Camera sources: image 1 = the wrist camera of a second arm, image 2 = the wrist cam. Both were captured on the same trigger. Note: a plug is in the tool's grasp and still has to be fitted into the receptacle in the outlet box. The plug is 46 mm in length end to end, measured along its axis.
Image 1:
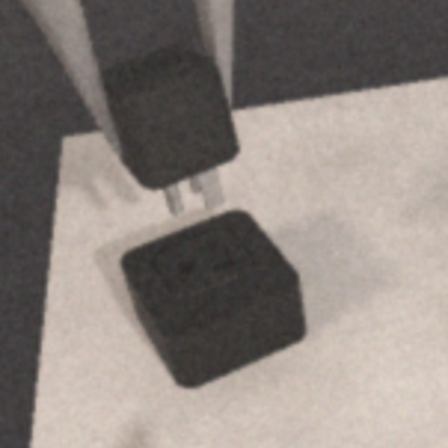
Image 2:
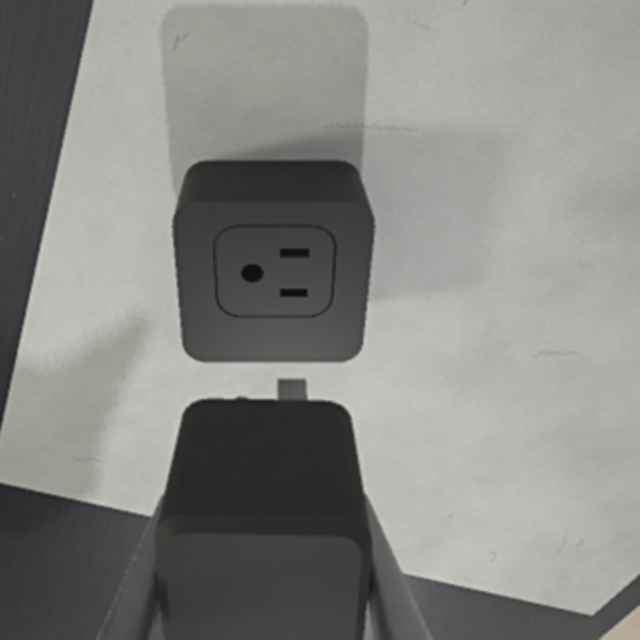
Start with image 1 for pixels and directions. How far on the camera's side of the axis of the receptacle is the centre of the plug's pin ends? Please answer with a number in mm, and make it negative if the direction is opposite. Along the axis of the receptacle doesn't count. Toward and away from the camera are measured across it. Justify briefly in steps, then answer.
Image 1: tip at (194, 204), receptacle at (203, 260)
Image 2: tip at (268, 403), receptacle at (274, 273)
Let g be the gap along the axis, d the offset away from image 1's camera, and s the offset to the right in image 1
s ≈ 1.4 mm
In image 1 it looks 18.0 mm out along the axis: 0.77 g + 0.64 d = 18.0
In image 2 it looks 29.0 mm out along the axis: 0.56 g - 0.79 d + 0.24 s = 29.0
Solving: g = 33.7 mm, d = -12.4 mm
Answer: 12.4

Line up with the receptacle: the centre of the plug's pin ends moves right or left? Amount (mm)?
1.4 mm left

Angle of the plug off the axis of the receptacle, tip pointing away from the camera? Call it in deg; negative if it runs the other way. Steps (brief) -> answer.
Tip at (194, 204)
30 mm back along its center line: (168, 119)
If it were straight, that would be at (176, 124)
The difference has a component of 6.8 px farther from the camera
At about 1.78 px/mm, that's 6.8 / 1.78 = 3.8 mm
Its back end leans asin(3.8 / 30) = 7° that way, so its tip points closer to the camera
Answer: -7

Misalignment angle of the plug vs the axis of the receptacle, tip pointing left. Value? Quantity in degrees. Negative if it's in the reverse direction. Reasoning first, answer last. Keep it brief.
Tip at (194, 204)
30 mm back along its center line: (168, 119)
If it were straight, that would be at (176, 124)
The difference has a component of 6.0 px left
At about 3.37 px/mm, that's 6.0 / 3.37 = 1.8 mm
Its back end leans asin(1.8 / 30) = 3° that way, so its tip points right
Answer: -3
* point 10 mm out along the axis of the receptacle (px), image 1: (198, 238)
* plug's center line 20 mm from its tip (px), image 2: (266, 470)
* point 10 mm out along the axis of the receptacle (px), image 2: (275, 296)
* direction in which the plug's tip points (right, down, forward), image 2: [0.02, -0.36, 0.93]
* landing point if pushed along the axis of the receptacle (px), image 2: (267, 310)
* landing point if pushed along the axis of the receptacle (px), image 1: (212, 282)

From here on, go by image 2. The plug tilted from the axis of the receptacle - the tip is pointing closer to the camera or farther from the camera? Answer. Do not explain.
farther

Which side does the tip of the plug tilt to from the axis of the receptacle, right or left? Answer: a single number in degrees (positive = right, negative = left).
1

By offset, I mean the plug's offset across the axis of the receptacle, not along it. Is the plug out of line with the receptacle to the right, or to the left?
left

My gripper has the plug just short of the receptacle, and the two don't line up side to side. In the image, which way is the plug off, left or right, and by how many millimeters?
Left, 2.1 mm
